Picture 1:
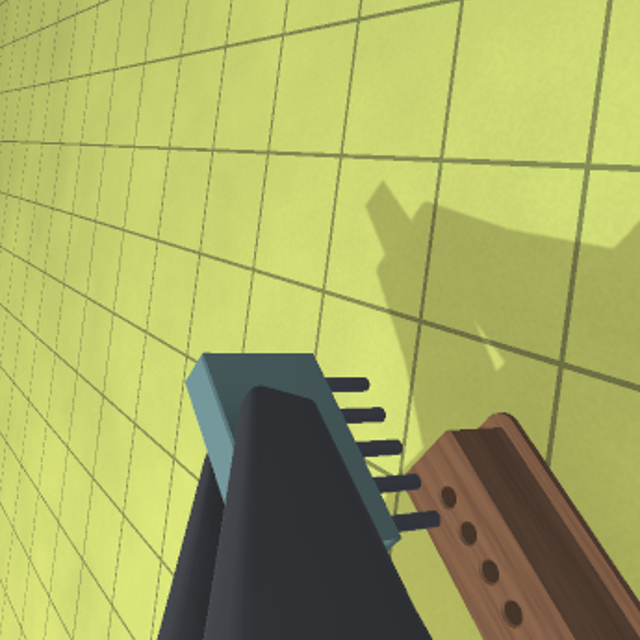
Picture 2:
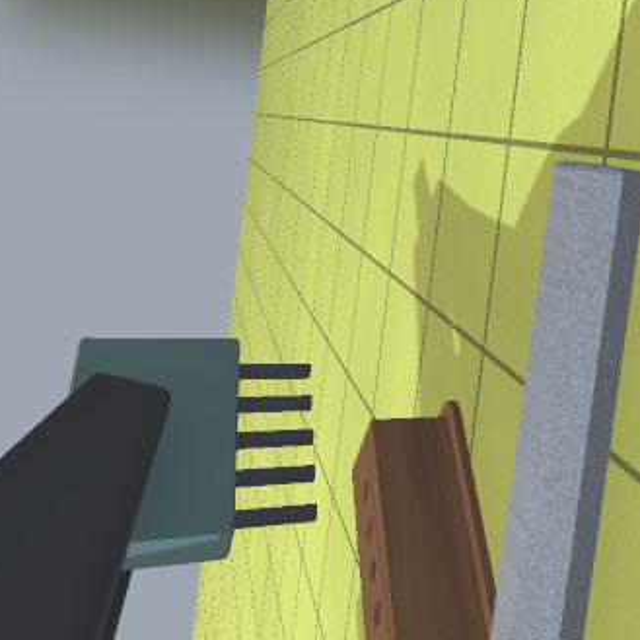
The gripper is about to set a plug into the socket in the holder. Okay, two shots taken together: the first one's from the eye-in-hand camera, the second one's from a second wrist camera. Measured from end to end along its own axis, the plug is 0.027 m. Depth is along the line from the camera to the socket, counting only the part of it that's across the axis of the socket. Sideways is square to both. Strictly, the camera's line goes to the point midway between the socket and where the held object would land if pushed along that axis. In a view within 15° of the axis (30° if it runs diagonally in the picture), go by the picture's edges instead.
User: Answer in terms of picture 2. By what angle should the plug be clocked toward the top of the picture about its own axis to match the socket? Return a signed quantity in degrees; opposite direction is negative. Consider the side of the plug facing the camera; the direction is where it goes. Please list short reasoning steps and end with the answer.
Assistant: Across its leading end, its midline runs from (309, 365) to (315, 520)
Matched to the socket, that would run from (309, 366) to (316, 519)
So it's rolled about 1° toward the bottom of the picture
=> 1
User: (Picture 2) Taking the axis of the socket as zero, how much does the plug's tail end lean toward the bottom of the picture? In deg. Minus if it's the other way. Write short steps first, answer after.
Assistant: Leading end at (312, 437)
10 mm back along its center line: (226, 441)
If it were straight, that would be at (226, 441)
The difference has a component of 0.1 px toward the top of the picture
At about 8.61 px/mm, that's 0.1 / 8.61 = 0.0 mm
Its tail end leans asin(0.0 / 10) = 0° that way
=> 0
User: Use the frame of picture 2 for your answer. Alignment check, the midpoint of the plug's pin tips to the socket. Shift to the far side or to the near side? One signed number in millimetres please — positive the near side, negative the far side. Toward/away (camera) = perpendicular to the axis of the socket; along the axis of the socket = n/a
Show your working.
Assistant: Picture 2: leading end at (312, 437), socket at (372, 567)
Picture 1: leading end at (397, 447), socket at (488, 571)
Let g be the gap along the axis, d the offset away from picture 2's camera, and s the offset downward in picture 2
s ≈ -15.7 mm
In picture 2 it looks 7.5 mm out along the axis: 0.97 g + 0.23 d + 0.02 s = 7.5
In picture 1 it looks 6.8 mm out along the axis: 0.7 g + 0.71 d + 0.12 s = 6.8
Solving: g = 6.7 mm, d = 5.6 mm
=> 5.6
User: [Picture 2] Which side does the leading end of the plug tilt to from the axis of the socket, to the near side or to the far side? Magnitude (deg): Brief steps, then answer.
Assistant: If it were straight, the plug would be seen about 81° from end-on
It's seen about 81° from end-on
Its tail end leans 81 - 81 = 0°
=> 0 deg
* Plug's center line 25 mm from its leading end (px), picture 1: (237, 457)
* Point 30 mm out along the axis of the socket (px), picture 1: (290, 606)
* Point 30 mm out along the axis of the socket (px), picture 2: (75, 604)
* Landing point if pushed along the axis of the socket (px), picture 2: (365, 434)
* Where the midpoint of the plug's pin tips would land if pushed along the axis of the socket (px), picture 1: (434, 444)
